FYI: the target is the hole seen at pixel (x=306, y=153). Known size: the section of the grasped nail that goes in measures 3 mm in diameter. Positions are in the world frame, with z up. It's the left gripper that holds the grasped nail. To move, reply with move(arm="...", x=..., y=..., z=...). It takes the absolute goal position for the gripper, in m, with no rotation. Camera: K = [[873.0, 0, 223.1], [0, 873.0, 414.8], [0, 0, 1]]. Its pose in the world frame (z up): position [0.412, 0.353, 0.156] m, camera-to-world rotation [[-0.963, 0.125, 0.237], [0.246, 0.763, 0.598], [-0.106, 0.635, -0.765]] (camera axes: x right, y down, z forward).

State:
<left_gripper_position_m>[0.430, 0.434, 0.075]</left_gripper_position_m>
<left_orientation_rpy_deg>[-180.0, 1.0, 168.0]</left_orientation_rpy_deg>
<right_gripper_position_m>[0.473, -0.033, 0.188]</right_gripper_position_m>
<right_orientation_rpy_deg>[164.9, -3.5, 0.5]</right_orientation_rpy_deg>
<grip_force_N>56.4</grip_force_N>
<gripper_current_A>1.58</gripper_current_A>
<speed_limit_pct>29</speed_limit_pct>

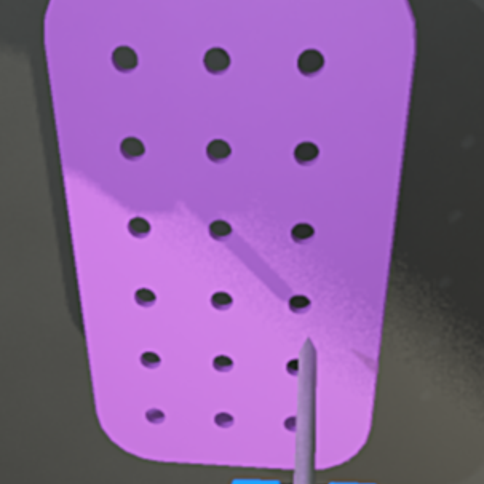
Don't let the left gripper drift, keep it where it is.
move(arm="left", x=0.430, y=0.434, z=0.075)
